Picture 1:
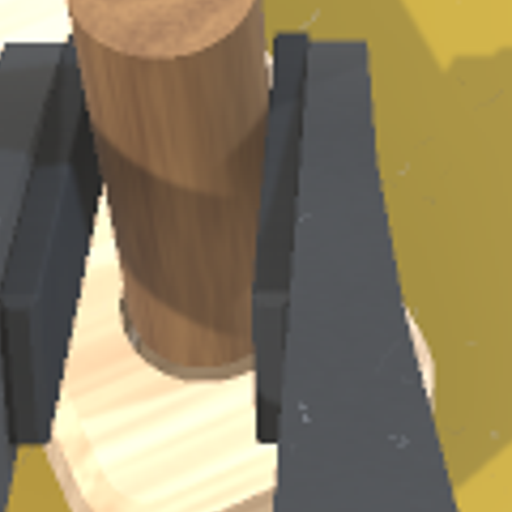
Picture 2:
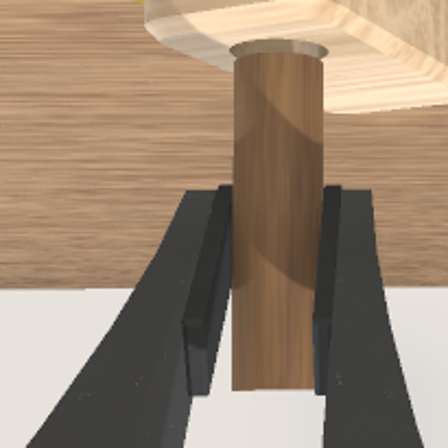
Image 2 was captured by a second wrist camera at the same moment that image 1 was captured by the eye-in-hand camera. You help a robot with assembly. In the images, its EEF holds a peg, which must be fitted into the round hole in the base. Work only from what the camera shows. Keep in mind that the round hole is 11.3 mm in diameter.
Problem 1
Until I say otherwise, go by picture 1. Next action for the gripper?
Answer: It's lined up and straight, so guide it straight in.

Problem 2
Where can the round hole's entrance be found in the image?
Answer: (208, 302)

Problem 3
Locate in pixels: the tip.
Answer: (206, 295)

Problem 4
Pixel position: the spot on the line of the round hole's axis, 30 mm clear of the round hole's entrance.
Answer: (173, 54)

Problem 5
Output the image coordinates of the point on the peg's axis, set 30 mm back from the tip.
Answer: (171, 44)

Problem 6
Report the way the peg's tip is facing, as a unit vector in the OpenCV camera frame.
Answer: [-0.01, 0.52, 0.85]

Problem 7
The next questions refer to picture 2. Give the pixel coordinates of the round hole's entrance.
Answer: (279, 51)

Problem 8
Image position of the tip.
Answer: (278, 63)

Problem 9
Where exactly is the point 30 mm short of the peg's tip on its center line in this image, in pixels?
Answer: (277, 329)

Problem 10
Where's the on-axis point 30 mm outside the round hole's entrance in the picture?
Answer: (278, 316)

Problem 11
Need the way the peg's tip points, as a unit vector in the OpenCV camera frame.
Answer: [-0.01, -0.99, 0.14]

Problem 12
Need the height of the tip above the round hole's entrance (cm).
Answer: 0.14 cm

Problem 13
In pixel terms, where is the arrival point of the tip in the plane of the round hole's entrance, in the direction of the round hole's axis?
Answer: (278, 51)

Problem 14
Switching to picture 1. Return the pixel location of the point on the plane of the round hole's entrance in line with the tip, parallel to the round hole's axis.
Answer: (208, 305)
